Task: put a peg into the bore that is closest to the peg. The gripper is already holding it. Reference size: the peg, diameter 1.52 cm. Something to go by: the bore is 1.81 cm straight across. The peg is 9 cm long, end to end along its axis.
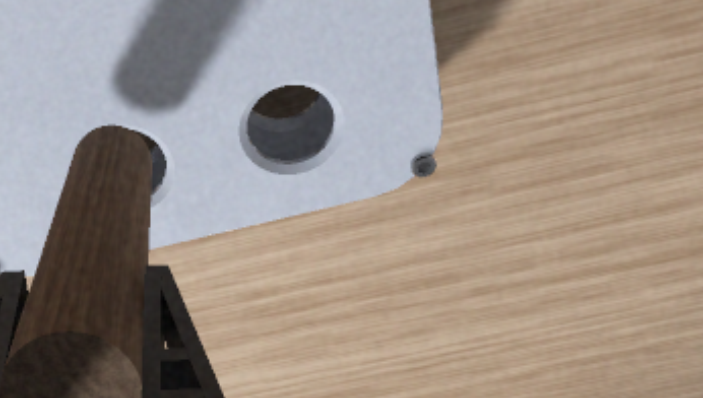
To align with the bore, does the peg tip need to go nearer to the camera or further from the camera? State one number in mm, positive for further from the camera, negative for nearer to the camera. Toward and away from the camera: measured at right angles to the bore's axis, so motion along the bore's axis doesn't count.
9.8
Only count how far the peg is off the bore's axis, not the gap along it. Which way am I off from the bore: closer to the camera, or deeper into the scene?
Closer to the camera.
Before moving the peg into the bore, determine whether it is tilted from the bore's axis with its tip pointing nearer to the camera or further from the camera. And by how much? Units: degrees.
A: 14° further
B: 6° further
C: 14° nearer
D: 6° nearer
A
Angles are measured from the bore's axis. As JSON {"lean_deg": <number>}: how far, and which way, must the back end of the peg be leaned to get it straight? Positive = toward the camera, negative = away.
{"lean_deg": -14}
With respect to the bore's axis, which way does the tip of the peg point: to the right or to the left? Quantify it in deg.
Right, 1°
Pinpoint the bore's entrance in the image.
[123, 171]
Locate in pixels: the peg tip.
[112, 164]
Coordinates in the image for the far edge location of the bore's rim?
[121, 207]
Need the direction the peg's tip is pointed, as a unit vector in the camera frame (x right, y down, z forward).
[-0.01, -0.40, 0.92]
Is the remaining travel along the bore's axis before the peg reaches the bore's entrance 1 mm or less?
No
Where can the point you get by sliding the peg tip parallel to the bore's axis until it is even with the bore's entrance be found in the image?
[115, 128]
